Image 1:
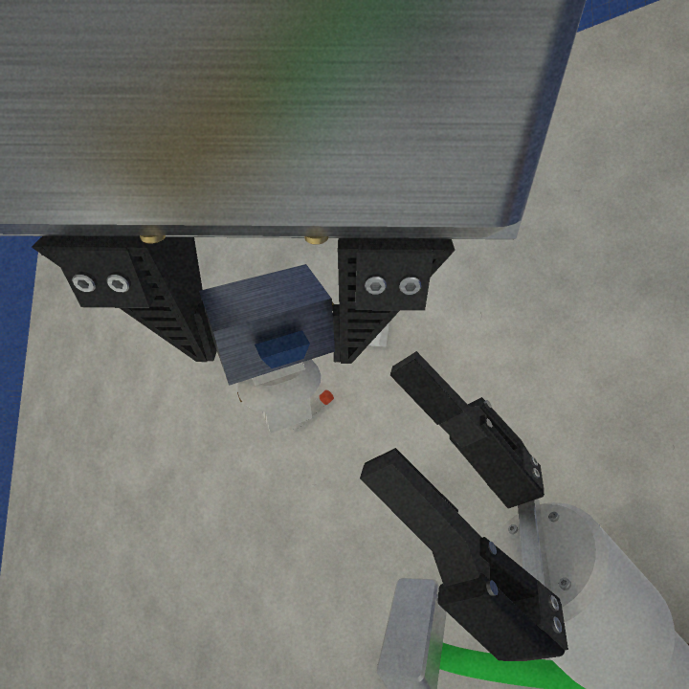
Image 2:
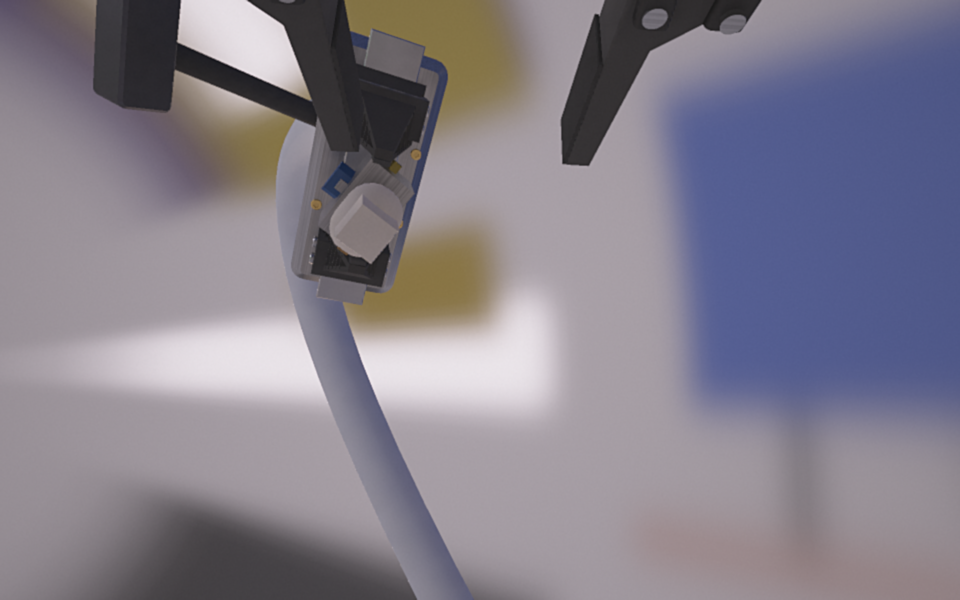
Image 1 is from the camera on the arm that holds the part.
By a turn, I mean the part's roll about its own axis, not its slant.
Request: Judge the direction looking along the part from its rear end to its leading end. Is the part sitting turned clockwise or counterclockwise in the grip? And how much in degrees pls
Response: 25.2 degrees counterclockwise
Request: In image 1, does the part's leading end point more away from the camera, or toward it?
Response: away
